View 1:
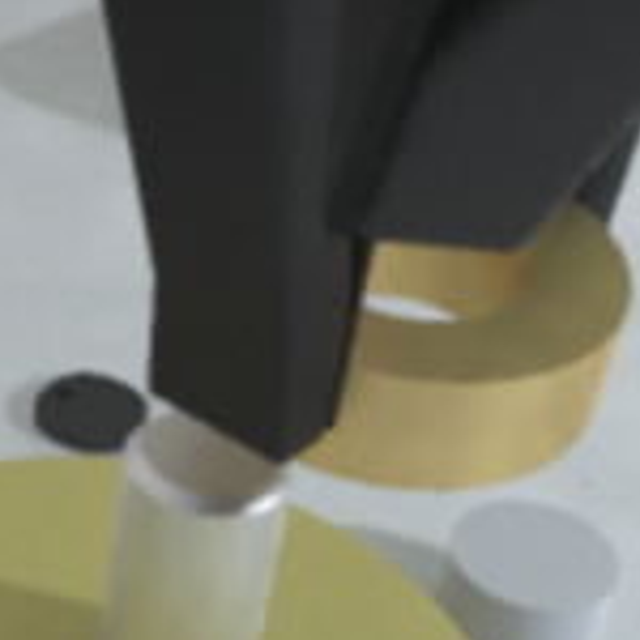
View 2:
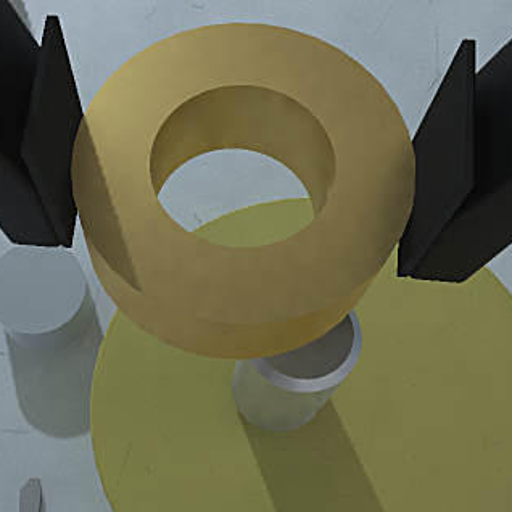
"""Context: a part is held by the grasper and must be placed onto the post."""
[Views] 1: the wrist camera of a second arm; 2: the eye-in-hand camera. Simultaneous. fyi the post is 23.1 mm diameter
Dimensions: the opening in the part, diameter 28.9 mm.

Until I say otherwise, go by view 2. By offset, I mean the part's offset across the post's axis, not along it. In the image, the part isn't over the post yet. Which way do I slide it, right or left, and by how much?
Right, 18 mm
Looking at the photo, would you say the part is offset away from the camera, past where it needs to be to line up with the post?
Yes
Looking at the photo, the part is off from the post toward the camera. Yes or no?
No
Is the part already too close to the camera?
No
